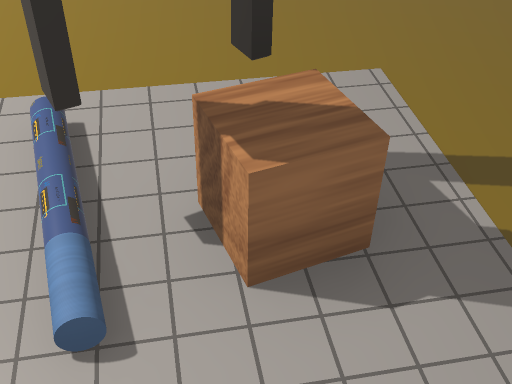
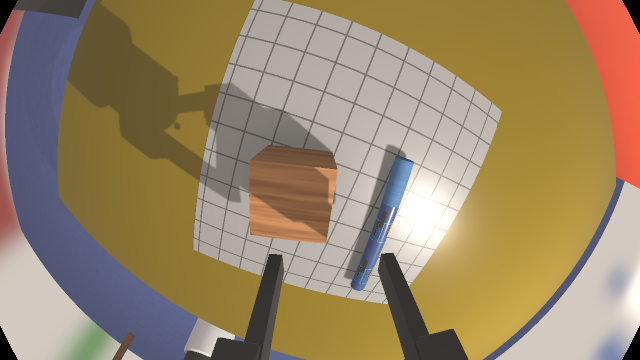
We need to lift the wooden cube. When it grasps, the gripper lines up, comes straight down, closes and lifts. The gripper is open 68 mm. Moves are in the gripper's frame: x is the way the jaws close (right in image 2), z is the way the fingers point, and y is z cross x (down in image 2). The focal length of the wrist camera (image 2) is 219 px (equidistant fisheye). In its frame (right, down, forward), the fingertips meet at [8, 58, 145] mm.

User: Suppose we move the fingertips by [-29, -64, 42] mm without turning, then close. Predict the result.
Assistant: It's held firmly, and lifts cleanly.
